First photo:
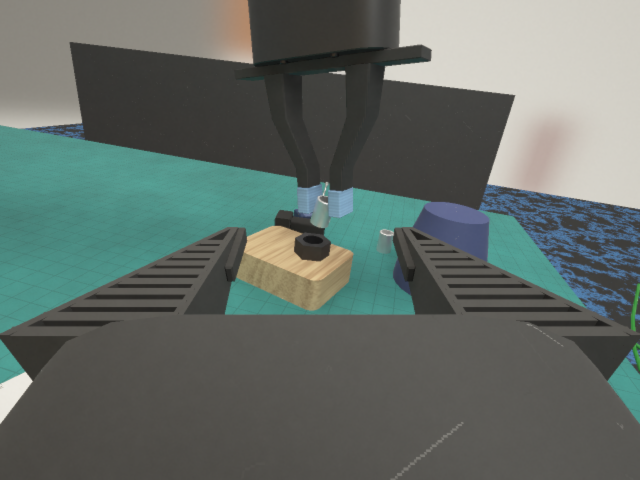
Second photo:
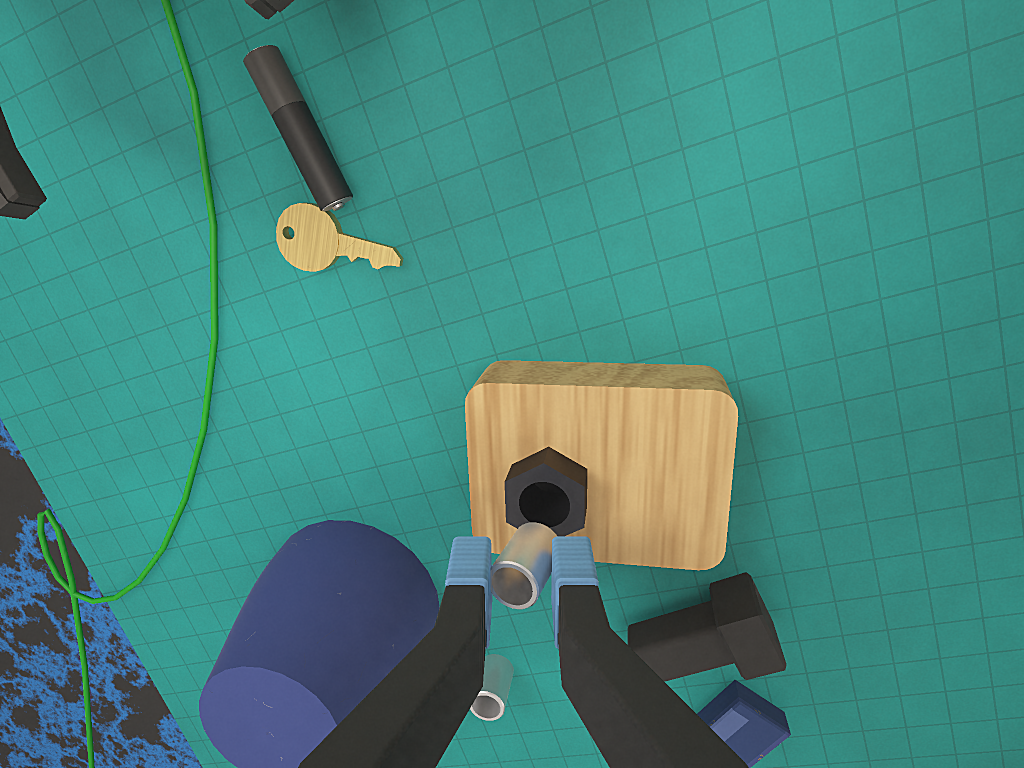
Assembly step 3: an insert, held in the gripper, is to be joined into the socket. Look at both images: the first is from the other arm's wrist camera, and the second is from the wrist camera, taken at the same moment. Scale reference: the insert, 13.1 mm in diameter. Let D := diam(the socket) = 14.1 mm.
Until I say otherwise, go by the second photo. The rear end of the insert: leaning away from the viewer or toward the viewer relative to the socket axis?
away

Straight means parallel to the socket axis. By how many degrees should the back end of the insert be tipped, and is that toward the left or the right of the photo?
11°, toward the right.

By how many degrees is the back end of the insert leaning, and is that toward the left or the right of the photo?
11°, toward the left.

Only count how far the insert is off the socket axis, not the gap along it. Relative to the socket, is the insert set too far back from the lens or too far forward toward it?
Too far back from the lens, 5 mm.

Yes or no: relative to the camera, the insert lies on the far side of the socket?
Yes
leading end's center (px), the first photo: x=319, y=222
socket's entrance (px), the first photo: x=313, y=239
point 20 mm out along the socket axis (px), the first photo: x=316, y=212
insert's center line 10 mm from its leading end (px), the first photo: x=323, y=210
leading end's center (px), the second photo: x=537, y=544
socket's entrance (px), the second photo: x=544, y=504
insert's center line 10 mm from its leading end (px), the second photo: x=524, y=566
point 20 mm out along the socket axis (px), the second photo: x=533, y=546
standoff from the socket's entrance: 11 mm
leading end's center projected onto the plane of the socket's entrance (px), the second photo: x=543, y=522
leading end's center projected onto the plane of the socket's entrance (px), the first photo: x=317, y=237
